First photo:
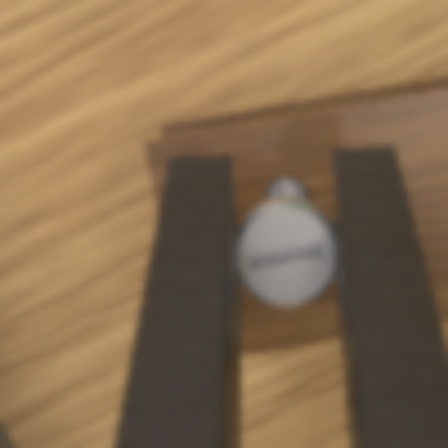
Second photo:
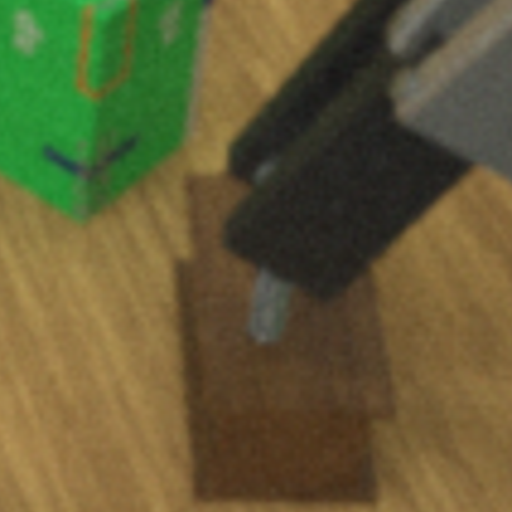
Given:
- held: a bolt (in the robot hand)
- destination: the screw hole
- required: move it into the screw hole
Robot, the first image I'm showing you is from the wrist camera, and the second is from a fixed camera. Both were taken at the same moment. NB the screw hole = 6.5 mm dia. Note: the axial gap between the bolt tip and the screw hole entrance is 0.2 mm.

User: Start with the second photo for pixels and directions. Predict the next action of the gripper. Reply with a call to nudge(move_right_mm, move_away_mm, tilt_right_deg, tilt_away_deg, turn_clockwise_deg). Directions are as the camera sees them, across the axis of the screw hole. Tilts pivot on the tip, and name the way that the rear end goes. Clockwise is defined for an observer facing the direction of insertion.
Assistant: nudge(0.0, 0.1, 0, 0, 0)

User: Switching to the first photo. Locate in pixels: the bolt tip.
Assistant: [286, 200]

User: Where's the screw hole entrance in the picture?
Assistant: [287, 200]

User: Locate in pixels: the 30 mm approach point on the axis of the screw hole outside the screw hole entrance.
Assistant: [287, 246]

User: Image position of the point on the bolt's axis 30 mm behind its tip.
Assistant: [286, 246]

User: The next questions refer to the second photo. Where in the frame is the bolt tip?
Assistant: [266, 330]

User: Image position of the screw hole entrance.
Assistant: [266, 331]

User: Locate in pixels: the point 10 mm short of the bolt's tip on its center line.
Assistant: [273, 288]

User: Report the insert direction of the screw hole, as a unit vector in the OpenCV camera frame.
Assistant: [-0.07, 0.77, 0.63]

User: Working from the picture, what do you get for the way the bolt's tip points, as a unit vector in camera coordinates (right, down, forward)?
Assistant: [-0.07, 0.77, 0.63]

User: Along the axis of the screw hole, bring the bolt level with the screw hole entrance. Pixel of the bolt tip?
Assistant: [266, 331]

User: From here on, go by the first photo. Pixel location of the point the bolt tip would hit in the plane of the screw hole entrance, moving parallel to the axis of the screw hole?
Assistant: [286, 200]
